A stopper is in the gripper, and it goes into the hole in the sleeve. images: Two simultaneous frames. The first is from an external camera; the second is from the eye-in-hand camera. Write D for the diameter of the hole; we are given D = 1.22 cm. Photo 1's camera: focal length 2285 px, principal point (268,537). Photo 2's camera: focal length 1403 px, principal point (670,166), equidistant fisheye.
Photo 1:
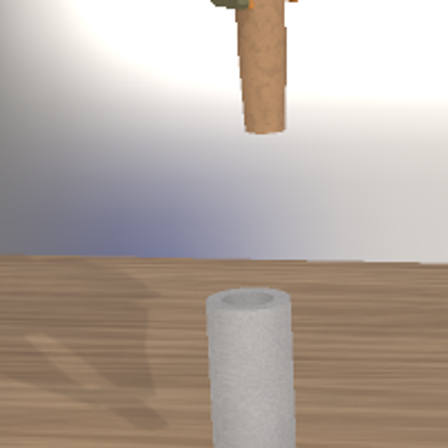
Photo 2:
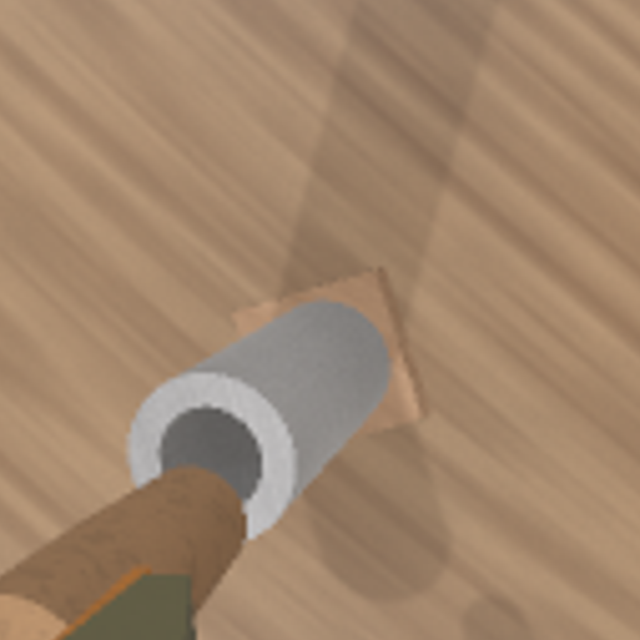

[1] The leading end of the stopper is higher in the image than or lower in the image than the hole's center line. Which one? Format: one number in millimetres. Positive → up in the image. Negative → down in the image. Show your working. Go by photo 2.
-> Leading end at (194,520), hole at (210,460)
Gap along the axis ≈ 37.3 mm
Pushed straight in, it lands at (300,422)
Its miss has a component of 41.2 px up in the image
Scale that way ≈ 8.86 px/mm
Offset = 41.2 / 8.86 = 4.7 mm
So: +4.7
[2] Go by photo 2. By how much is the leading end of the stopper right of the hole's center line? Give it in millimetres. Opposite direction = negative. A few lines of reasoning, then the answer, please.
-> Leading end at (194,520), hole at (210,460)
Gap along the axis ≈ 37.3 mm
Pushed straight in, it lands at (300,422)
Its miss has a component of 92.1 px right
Scale that way ≈ 8.68 px/mm
Offset = 92.1 / 8.68 = 10.6 mm
So: +10.6
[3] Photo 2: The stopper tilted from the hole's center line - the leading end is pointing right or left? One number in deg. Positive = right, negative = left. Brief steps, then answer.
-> Leading end at (194,520)
10 mm back along its center line: (154,556)
If it were straight, that would be at (154,556)
The difference has a component of 0.0 px right
At about 12.06 px/mm, that's 0.0 / 12.06 = 0.0 mm
Its back end leans asin(0.0 / 10) = 0° that way
So: 0
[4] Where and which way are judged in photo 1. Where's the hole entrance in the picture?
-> (248,298)
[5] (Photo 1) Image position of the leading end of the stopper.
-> (265,129)
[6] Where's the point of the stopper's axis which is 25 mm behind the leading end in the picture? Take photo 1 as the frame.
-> (260,20)
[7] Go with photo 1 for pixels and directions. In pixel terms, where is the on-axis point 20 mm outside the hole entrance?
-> (244,214)
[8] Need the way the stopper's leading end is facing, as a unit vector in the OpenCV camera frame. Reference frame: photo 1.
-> [0.04, 0.93, 0.36]
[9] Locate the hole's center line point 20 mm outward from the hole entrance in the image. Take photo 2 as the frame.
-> (149,509)
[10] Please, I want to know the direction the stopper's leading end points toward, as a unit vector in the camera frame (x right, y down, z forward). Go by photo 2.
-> [-0.01, -0.04, 1.00]
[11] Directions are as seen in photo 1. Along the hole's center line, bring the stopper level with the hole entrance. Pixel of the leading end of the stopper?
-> (271,286)
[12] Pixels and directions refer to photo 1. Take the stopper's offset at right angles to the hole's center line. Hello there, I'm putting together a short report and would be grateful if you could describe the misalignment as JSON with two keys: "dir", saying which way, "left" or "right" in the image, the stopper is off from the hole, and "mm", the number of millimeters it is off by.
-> {"dir": "right", "mm": 5.7}
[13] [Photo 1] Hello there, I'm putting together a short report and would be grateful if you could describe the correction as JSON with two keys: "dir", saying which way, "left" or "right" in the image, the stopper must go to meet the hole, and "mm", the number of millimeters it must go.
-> {"dir": "left", "mm": 5.7}
